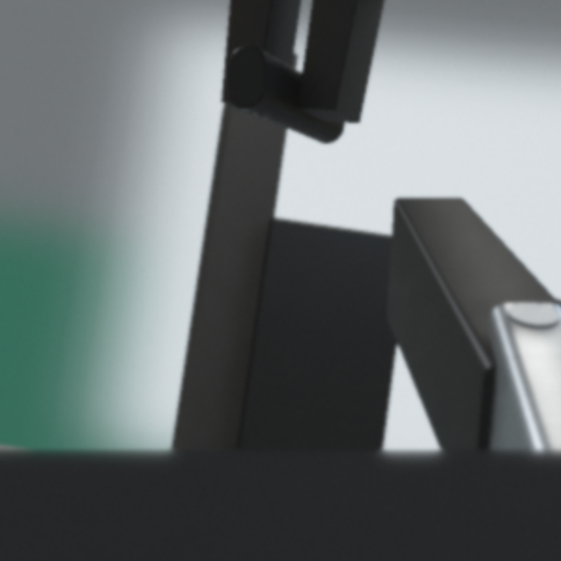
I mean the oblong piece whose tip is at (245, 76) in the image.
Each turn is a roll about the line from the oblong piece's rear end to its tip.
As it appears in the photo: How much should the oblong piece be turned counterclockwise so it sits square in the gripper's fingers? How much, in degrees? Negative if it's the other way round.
-9
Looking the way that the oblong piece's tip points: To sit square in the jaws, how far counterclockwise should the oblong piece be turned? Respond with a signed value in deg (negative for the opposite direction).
9
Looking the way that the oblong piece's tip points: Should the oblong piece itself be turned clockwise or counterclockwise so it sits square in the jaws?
Counterclockwise
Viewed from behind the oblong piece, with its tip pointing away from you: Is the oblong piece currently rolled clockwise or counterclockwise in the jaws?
Clockwise
